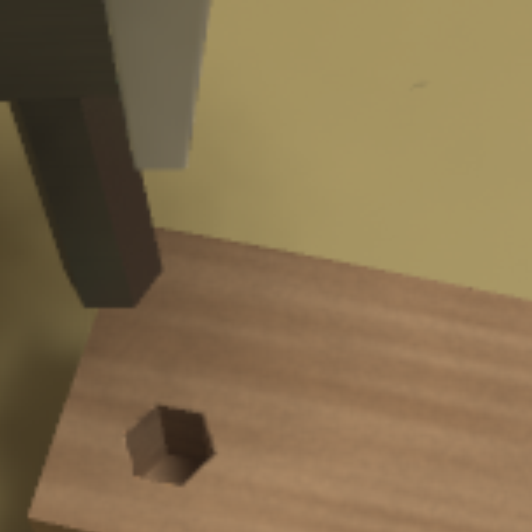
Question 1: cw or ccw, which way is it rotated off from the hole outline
ccw
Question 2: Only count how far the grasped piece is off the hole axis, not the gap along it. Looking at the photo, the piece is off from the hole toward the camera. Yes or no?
No
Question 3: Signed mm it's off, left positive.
2 mm
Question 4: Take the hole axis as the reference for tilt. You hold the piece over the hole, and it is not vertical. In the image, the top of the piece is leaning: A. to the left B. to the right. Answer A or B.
A
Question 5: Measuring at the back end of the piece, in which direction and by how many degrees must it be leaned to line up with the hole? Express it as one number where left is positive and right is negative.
-2°
